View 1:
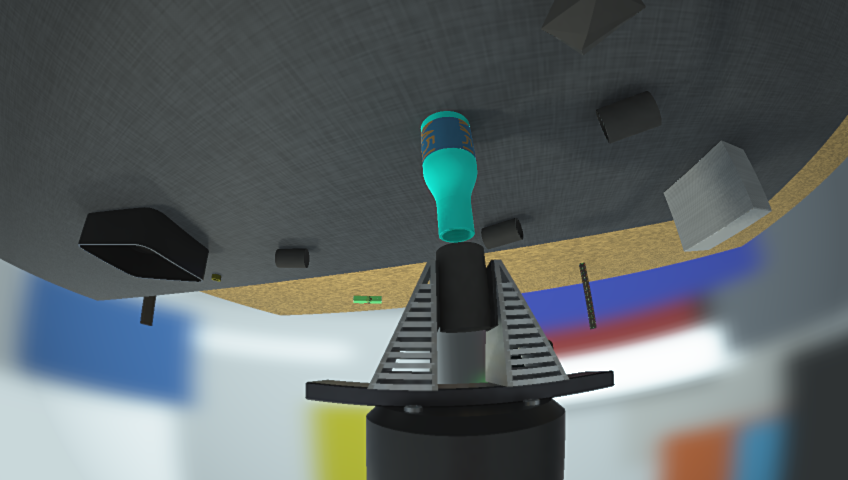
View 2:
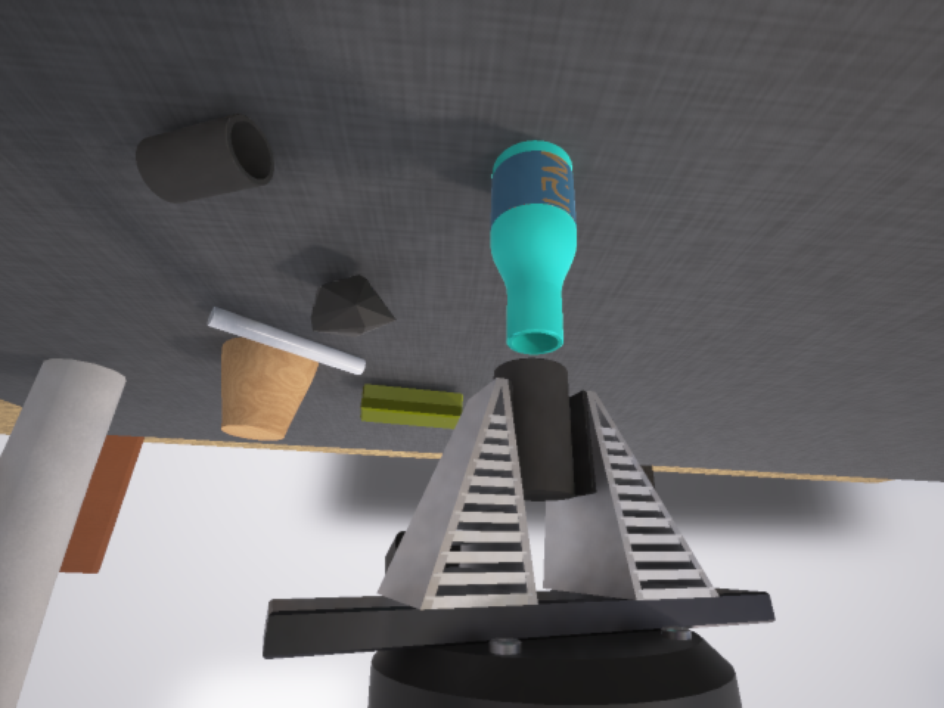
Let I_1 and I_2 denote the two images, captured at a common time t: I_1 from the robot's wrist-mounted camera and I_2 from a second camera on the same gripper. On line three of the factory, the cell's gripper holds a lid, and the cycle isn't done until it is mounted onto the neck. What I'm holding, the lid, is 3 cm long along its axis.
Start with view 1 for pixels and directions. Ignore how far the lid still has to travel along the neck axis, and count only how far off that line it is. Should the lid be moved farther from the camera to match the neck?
Yes
